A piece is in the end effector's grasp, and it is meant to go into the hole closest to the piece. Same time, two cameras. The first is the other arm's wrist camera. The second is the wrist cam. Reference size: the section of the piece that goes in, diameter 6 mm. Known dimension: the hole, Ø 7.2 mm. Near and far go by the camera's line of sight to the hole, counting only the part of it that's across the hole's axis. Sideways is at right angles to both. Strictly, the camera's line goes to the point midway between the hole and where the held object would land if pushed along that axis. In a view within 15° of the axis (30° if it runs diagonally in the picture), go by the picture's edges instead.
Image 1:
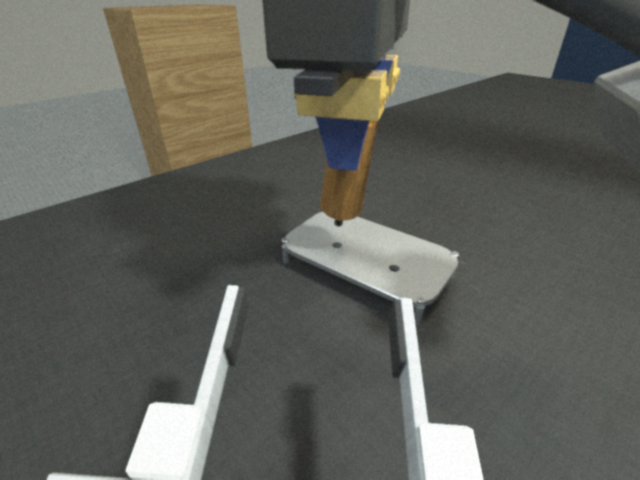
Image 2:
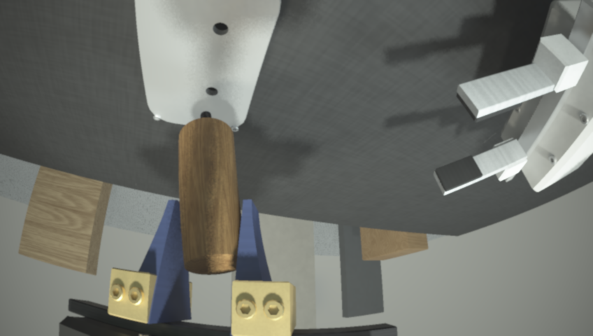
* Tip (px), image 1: [338, 223]
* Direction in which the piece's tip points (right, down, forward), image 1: [-0.07, 0.65, 0.76]
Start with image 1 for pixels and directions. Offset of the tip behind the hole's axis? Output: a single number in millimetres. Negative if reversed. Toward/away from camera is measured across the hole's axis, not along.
0.2
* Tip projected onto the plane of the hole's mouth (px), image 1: [337, 244]
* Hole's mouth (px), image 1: [337, 245]
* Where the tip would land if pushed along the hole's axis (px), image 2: [211, 91]
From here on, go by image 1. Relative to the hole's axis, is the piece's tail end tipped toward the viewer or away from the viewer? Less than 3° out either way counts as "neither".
Toward
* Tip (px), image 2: [205, 115]
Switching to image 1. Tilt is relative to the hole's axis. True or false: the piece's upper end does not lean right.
false
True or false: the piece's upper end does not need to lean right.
true
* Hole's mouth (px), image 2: [211, 91]
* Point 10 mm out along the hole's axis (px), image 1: [337, 232]
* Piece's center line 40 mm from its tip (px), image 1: [345, 177]
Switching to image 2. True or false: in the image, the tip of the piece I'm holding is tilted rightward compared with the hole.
False
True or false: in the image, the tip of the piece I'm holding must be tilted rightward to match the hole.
True
